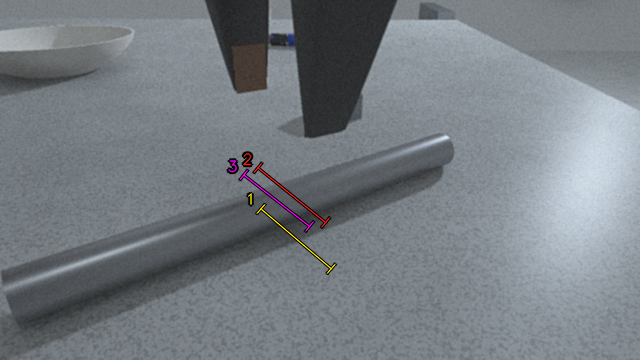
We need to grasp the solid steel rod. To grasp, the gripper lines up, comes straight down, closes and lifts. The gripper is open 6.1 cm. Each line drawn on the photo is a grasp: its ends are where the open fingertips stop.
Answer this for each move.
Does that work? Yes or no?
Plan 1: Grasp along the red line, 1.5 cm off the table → No
